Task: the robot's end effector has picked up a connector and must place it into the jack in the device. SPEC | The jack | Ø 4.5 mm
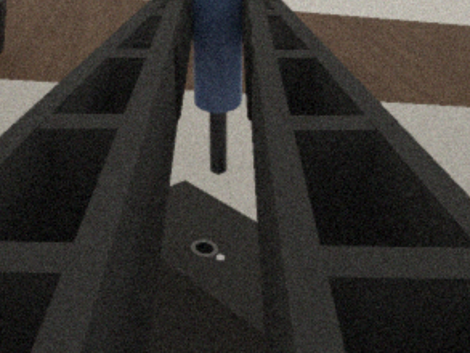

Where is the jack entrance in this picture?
(204, 248)
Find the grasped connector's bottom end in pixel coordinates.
(218, 170)
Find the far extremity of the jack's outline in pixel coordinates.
(205, 242)
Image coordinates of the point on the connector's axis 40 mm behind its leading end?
(217, 6)
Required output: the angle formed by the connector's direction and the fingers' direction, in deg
90 degrees
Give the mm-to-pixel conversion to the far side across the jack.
2.5
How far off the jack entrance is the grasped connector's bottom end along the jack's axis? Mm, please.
20.8 mm
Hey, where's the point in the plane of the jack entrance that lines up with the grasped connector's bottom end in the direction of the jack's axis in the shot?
(208, 253)
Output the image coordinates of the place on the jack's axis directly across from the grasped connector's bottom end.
(214, 166)
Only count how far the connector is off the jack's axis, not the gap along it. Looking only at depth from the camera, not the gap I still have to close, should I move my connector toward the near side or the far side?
Toward the far side.
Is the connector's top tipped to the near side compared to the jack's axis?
Yes
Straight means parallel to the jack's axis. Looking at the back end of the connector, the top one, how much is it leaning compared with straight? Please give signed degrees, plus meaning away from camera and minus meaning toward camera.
-9°
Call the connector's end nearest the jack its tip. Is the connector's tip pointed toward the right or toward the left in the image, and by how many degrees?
Toward the right, 6°
